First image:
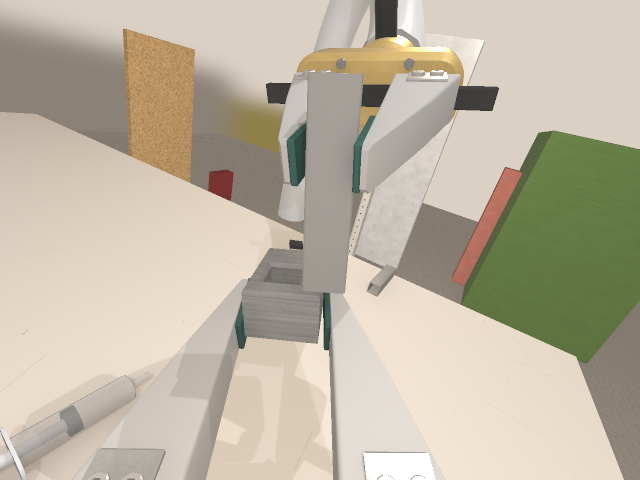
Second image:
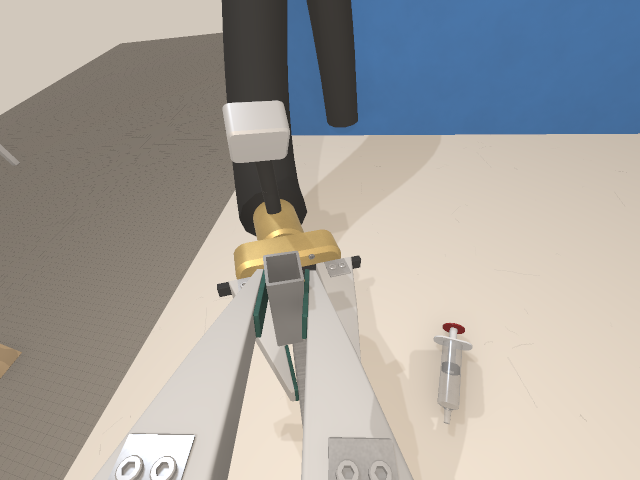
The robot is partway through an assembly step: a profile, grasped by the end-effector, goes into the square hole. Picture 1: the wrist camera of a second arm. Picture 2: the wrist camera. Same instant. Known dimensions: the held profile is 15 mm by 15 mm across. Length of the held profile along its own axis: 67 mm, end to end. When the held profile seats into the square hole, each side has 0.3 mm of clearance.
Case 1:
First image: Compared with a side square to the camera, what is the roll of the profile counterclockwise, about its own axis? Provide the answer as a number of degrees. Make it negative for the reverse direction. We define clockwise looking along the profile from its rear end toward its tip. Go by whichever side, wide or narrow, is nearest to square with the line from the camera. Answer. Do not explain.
-1
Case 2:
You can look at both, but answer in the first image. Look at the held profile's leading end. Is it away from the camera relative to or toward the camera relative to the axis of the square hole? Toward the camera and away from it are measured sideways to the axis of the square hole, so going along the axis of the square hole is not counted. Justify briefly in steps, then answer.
The first image: tip at (324, 281), square hole at (284, 272)
The second image: tip at (288, 331), square hole at (326, 365)
Let g be the gap along the axis, d the offset away from the first image's camera, and s the offset to the right in the first image
s ≈ 16.2 mm
In the first image it looks -3.4 mm out along the axis: 0.89 g + 0.46 d - 0.03 s = -3.4
In the second image it looks 13.0 mm out along the axis: 0.28 g - 0.83 d - 0.48 s = 13.0
Solving: g = 8.2 mm, d = -22.3 mm
=> toward
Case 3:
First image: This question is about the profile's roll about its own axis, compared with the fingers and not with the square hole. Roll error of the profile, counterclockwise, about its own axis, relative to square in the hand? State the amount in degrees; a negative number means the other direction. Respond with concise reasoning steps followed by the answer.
Across its tip, its midline runs from (304, 280) to (344, 283)
Square in the fingers, that would run from (305, 278) to (344, 285)
So it's rolled about 13° counterclockwise
=> 13
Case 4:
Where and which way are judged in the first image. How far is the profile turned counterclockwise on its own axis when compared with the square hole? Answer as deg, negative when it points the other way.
2
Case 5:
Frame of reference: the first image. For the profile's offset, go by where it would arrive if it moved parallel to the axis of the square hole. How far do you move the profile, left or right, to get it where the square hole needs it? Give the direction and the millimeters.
16.2 mm left
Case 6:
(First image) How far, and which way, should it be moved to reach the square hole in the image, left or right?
16.2 mm left
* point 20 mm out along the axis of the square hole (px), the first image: (284, 230)
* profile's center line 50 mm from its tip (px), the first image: (332, 138)
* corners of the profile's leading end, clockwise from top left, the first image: (306, 271), (344, 273), (345, 294), (301, 290)
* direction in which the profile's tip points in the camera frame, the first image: [-0.04, 0.93, 0.36]
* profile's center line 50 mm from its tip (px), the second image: (284, 288)
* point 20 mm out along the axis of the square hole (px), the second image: (329, 353)
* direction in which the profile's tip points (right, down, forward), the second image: [-0.04, 0.63, 0.78]
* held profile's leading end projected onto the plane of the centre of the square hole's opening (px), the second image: (289, 336)
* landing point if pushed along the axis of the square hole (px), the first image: (323, 301)
